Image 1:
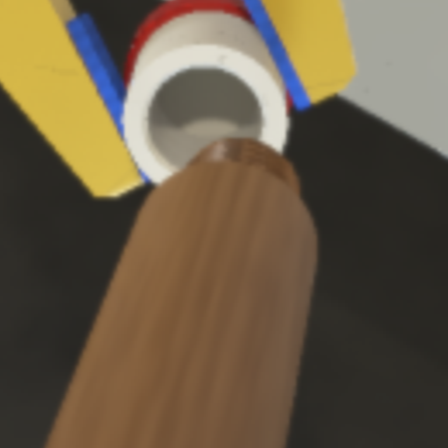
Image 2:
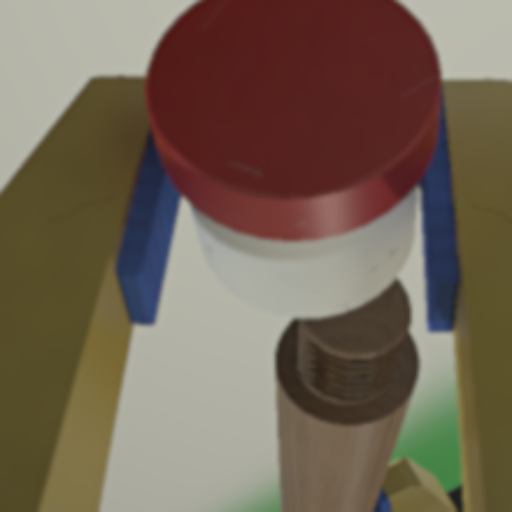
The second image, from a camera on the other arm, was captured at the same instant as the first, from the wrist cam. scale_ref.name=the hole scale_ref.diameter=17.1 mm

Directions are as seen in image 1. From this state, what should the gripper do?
Tilt the grasped handle's rear end 5° right, pivoting on its tip. Move the grasped handle 5.5 mm left. Then slide it straight in.
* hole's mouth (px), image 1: (204, 123)
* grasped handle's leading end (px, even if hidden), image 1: (240, 192)
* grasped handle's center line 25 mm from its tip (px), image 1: (218, 273)
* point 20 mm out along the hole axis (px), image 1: (199, 173)
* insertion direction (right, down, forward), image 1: [0.03, -0.43, 0.90]
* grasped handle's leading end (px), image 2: (355, 305)
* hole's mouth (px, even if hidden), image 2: (307, 221)
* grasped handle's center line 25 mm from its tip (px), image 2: (344, 380)
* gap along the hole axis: 26.7 mm
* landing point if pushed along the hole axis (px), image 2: (351, 203)
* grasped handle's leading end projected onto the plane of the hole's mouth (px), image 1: (242, 123)

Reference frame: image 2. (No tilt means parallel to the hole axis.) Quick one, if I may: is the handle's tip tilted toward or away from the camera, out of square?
Away

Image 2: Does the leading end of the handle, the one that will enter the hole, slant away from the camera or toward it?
away
